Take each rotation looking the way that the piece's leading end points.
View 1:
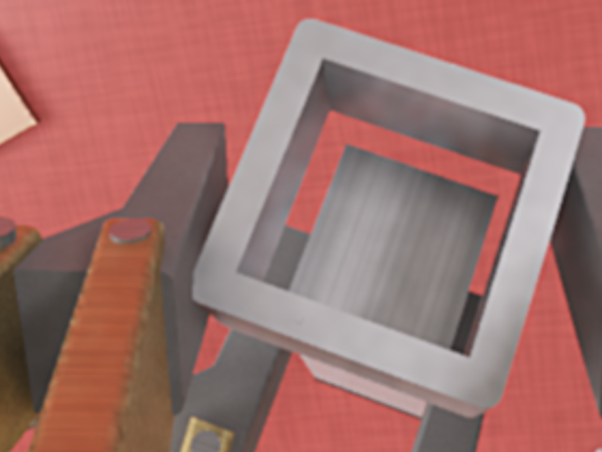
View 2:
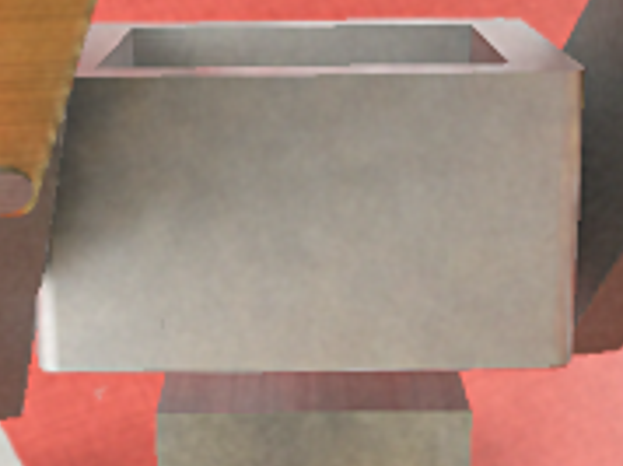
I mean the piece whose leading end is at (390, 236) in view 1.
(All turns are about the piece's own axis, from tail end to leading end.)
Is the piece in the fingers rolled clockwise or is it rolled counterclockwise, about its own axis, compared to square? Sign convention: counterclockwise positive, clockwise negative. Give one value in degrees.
-18.9

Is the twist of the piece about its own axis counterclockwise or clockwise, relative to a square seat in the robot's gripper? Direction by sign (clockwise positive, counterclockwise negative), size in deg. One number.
18.9
